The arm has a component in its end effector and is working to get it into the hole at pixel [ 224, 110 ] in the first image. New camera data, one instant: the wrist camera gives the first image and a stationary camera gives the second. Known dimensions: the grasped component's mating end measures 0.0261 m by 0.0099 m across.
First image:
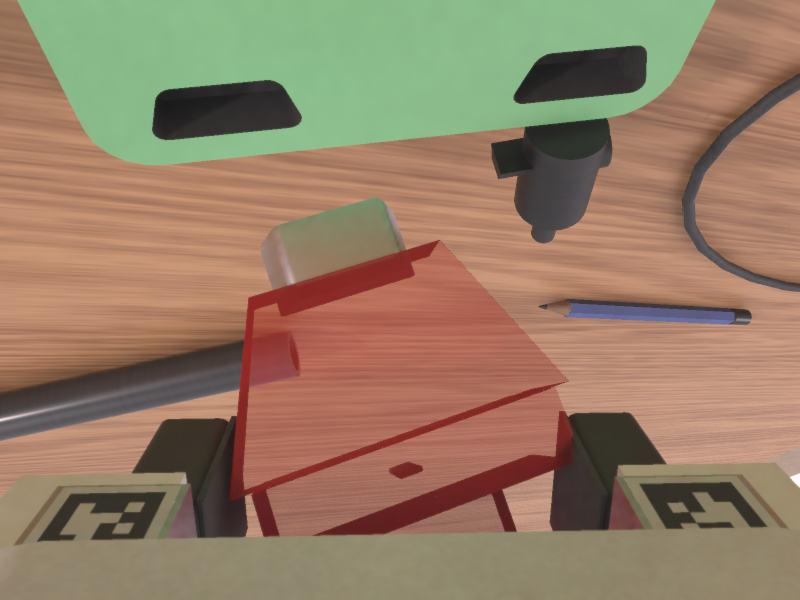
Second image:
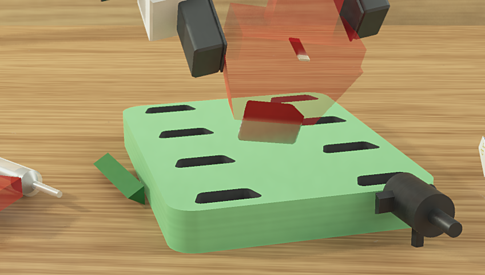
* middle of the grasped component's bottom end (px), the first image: [326, 219]
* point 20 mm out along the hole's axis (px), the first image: [230, 191]
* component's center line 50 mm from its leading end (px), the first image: [415, 486]
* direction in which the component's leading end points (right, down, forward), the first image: [-0.32, -0.94, 0.14]
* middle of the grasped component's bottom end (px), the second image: [264, 135]
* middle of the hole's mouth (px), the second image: [226, 195]
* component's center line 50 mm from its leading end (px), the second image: [295, 33]
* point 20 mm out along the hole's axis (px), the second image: [225, 151]
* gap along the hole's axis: 26.3 mm
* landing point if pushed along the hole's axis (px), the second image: [264, 194]
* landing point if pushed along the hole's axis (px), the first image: [310, 113]
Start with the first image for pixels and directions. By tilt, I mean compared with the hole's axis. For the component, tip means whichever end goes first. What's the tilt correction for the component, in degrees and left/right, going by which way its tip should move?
11° right
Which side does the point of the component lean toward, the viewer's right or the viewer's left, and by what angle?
The viewer's left, 11°
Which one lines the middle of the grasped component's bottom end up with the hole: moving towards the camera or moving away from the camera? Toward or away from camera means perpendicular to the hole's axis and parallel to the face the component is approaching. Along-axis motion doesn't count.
towards
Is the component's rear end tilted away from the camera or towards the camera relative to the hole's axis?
away
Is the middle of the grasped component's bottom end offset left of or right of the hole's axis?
right
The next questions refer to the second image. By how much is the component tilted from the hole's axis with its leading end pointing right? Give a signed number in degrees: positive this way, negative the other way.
-14
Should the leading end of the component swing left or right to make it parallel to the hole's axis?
right
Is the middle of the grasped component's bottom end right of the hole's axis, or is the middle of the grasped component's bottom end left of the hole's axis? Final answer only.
right
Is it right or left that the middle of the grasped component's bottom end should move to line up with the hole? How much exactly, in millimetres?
left, 16.6 mm
